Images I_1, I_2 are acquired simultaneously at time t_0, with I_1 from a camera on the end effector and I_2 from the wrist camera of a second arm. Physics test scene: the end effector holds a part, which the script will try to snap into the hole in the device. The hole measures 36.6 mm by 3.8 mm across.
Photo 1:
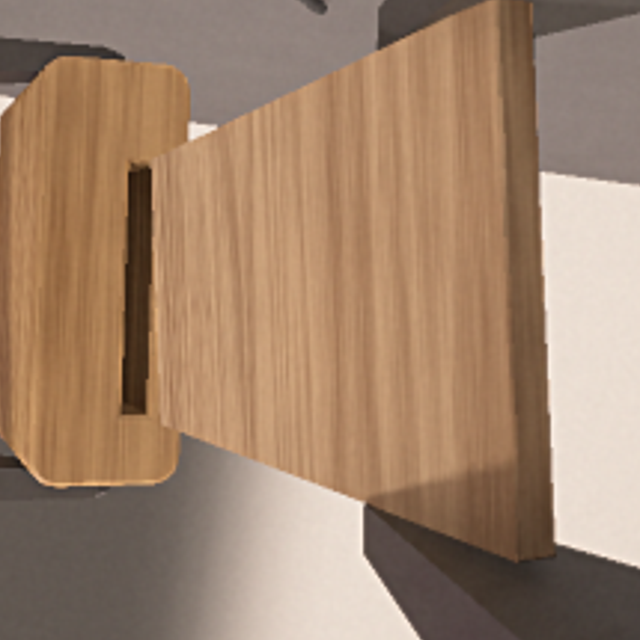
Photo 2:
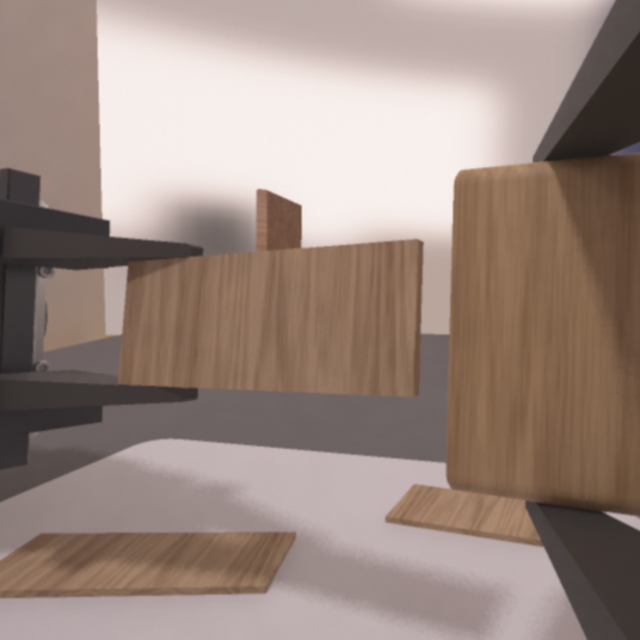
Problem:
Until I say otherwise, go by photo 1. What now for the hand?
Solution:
Twist the part 4 degrees clockwise, as seen from its tail end. Then push it straight in.

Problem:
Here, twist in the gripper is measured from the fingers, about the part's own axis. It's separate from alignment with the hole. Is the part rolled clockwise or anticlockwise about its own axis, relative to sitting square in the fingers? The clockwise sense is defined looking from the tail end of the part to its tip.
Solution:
anticlockwise
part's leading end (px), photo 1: (165, 291)
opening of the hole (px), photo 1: (138, 289)
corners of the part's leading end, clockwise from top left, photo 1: (150, 160), (170, 160), (179, 422), (160, 424)
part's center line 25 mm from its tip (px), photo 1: (215, 289)
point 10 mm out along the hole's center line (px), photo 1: (154, 290)
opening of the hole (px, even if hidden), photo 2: (478, 318)
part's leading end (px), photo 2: (418, 317)
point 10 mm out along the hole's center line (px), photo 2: (436, 317)
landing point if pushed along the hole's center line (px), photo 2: (479, 318)
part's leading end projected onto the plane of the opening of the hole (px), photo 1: (141, 289)

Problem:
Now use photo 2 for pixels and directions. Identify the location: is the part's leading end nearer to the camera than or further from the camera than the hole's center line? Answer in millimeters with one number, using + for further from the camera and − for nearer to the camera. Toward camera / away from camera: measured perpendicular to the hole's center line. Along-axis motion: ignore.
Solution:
0
